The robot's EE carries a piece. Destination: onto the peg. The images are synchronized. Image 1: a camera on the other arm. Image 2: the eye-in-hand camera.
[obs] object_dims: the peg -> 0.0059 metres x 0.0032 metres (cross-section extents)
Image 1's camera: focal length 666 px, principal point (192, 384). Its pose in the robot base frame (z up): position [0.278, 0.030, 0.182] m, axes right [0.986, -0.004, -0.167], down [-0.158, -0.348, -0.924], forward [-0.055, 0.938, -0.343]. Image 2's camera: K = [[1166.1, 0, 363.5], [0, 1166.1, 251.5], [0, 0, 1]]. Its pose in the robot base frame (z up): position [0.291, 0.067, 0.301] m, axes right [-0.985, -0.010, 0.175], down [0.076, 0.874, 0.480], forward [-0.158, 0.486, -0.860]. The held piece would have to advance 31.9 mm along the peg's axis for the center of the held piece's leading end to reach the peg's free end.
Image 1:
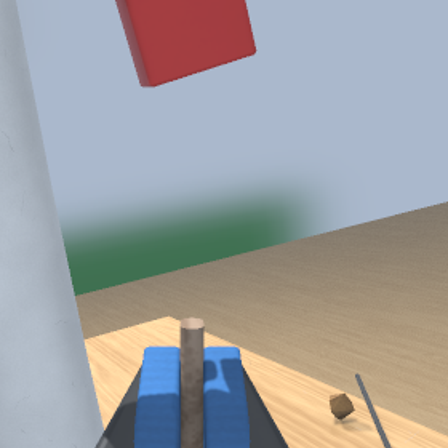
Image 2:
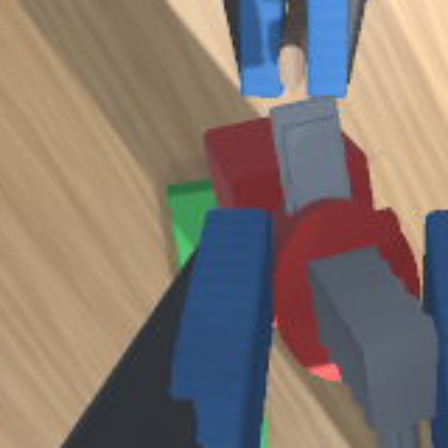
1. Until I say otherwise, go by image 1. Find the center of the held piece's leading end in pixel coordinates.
(194, 72)
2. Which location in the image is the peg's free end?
(192, 323)
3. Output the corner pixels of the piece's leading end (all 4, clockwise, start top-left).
(140, 88), (231, 58), (259, 53), (150, 88)
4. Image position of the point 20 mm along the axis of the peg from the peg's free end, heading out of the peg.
(192, 172)
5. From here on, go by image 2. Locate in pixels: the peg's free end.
(291, 67)
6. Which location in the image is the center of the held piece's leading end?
(274, 186)
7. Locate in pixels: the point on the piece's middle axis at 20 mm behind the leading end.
(322, 258)
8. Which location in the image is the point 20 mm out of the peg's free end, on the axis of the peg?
(283, 128)
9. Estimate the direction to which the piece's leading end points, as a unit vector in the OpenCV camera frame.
[-0.29, -0.38, 0.88]
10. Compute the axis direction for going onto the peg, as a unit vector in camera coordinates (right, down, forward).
[-0.01, -0.49, 0.87]
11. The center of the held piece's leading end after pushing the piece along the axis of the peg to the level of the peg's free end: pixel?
(289, 78)
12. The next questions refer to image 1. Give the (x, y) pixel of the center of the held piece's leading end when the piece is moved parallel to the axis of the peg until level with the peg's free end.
(194, 320)
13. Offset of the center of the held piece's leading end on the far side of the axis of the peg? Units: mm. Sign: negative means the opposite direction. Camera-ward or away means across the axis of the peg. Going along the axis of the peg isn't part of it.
1.6
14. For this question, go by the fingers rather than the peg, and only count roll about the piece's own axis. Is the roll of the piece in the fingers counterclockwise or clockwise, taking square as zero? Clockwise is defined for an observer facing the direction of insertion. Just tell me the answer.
Counterclockwise
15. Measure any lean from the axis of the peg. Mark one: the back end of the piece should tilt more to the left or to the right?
right
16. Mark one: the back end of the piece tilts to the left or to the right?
left
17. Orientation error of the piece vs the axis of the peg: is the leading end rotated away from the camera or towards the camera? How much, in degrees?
6° away
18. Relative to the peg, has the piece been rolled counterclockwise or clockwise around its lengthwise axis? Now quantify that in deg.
8° counterclockwise
